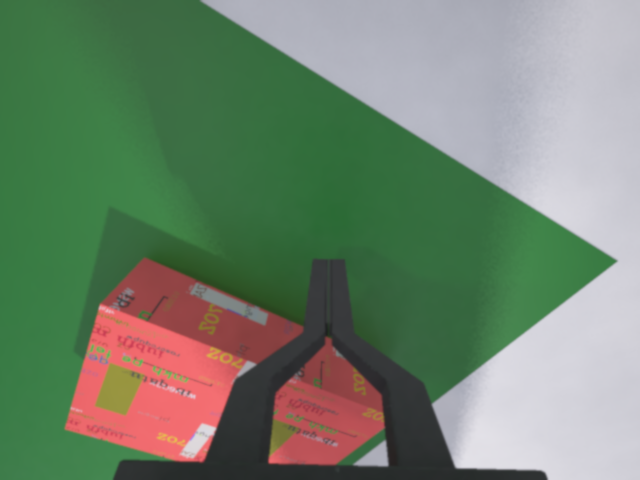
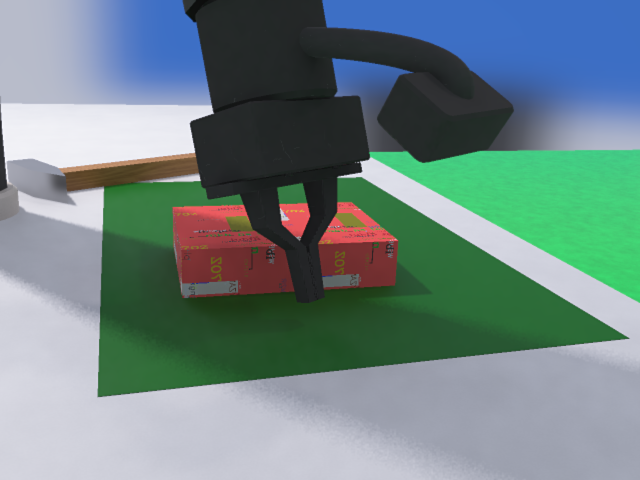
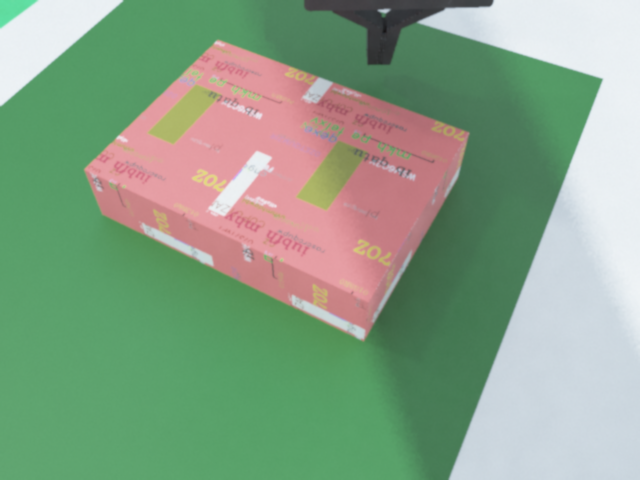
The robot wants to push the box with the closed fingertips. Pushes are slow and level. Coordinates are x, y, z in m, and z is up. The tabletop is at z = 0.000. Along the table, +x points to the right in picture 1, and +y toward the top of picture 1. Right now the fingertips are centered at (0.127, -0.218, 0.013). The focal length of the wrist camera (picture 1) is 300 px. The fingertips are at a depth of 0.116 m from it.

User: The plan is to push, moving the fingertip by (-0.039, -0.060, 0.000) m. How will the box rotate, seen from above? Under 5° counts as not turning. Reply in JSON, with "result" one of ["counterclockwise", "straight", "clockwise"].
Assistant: {"result": "straight"}

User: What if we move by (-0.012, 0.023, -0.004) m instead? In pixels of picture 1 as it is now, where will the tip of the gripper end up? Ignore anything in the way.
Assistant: (295, 208)

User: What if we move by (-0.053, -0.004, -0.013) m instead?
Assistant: (206, 254)

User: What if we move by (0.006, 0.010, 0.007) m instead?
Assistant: (347, 255)
